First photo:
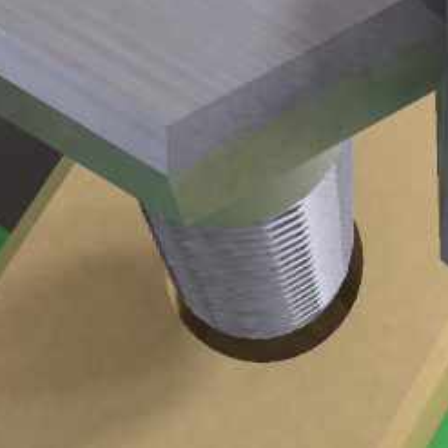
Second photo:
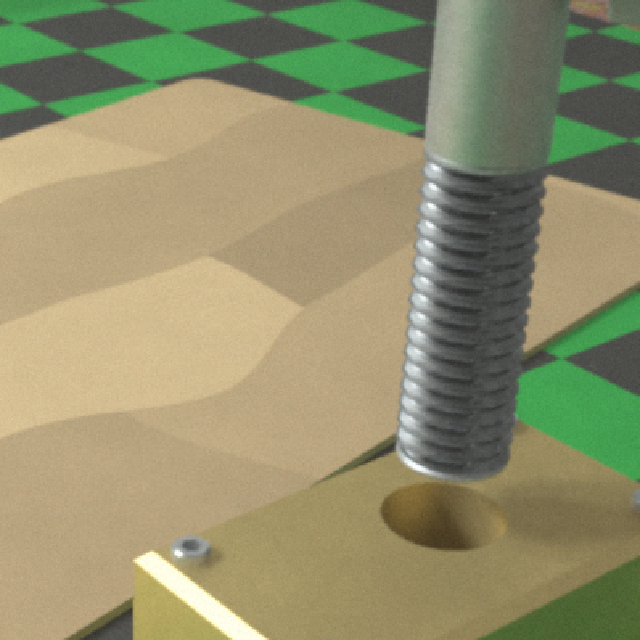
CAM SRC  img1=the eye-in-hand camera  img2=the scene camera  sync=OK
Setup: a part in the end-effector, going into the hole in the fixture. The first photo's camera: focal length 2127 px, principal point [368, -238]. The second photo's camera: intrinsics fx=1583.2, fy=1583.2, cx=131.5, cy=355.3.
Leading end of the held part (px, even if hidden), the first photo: [258, 246]
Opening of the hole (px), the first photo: [264, 260]
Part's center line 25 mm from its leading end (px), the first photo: [244, 176]
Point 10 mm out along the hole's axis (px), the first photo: [259, 236]
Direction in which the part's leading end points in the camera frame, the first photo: [-0.01, 0.41, 0.91]
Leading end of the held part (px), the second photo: [451, 455]
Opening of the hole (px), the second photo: [443, 515]
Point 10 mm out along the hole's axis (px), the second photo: [450, 454]
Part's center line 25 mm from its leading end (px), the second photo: [470, 291]
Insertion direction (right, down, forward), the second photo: [-0.01, 0.89, 0.46]
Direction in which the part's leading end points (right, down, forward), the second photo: [-0.01, 0.89, 0.46]
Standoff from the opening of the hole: 9.5 mm
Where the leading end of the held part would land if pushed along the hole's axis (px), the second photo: [444, 513]
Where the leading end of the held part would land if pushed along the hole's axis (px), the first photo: [263, 268]
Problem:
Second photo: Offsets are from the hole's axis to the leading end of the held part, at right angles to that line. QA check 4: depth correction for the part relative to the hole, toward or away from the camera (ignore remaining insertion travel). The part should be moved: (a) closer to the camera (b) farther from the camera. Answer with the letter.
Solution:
a
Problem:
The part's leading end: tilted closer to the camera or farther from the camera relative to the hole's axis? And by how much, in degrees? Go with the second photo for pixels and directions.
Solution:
0°
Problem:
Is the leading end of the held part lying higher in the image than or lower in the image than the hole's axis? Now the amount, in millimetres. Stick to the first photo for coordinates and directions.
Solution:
0.7 mm lower
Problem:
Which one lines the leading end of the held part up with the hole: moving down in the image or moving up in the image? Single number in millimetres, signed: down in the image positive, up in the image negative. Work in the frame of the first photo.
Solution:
-0.7
